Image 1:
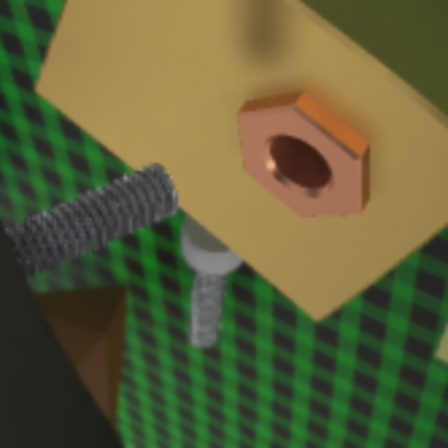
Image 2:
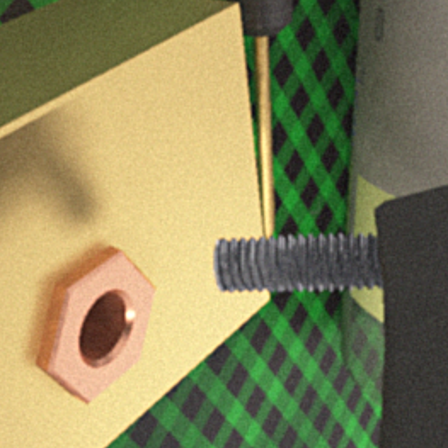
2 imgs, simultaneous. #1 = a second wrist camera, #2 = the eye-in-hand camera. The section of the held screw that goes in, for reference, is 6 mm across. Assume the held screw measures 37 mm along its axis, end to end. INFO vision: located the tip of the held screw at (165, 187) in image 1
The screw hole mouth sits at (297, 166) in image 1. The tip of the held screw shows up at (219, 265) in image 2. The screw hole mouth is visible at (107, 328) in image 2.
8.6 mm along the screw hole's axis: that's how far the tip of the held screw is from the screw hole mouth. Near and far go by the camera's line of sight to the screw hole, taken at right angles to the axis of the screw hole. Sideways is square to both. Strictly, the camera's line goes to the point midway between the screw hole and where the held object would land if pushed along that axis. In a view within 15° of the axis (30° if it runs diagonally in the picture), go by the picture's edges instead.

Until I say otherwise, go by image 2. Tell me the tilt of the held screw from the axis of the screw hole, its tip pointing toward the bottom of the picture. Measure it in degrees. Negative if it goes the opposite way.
22.7
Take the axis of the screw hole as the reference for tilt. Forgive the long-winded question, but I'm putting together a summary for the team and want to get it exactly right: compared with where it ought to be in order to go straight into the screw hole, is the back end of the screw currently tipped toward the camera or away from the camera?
Away
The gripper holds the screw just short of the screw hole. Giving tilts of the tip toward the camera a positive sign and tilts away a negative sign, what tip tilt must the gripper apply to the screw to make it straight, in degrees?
-15.3°
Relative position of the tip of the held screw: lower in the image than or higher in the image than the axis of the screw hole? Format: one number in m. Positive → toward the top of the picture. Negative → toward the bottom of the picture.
0.0109
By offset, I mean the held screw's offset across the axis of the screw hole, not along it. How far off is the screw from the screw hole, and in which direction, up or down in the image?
10.9 mm up
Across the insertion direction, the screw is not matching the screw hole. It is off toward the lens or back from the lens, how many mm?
Back from the lens, 3.2 mm.
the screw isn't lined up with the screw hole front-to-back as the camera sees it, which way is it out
back, away from the camera
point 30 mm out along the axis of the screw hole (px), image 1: (131, 395)
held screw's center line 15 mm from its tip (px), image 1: (37, 243)
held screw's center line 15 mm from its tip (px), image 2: (359, 261)
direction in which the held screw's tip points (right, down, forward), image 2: [-0.93, 0.13, 0.34]
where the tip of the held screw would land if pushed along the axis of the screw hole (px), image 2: (160, 242)
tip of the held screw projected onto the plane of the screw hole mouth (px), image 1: (207, 131)
